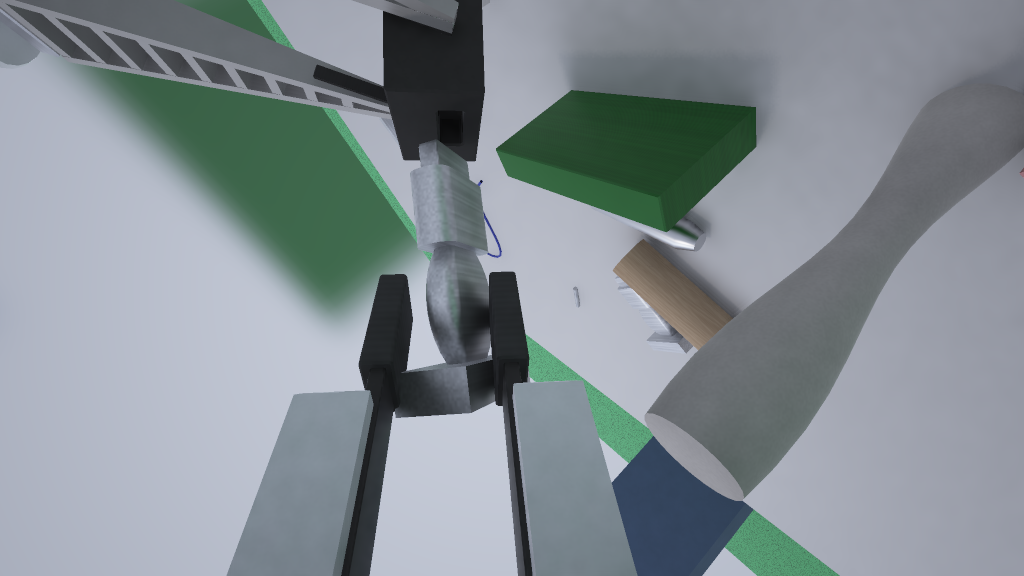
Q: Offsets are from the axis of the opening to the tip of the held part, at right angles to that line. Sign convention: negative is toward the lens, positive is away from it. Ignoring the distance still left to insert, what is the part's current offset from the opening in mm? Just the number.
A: 1.6

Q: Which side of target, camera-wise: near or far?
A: Far.

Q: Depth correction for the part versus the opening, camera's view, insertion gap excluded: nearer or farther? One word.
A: nearer

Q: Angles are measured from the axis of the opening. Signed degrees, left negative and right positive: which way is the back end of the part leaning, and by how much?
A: +5°

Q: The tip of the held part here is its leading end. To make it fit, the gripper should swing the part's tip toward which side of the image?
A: Right

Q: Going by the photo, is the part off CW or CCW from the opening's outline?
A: It's off 28° CCW.

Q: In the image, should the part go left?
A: No

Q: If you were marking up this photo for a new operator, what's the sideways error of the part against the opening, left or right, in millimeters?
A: Left, 1.9 mm

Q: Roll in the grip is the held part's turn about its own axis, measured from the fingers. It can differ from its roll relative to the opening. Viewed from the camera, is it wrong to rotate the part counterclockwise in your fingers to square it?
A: Yes

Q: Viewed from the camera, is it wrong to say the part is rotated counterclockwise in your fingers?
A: No

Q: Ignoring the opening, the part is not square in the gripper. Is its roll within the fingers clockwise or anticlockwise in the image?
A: Anticlockwise
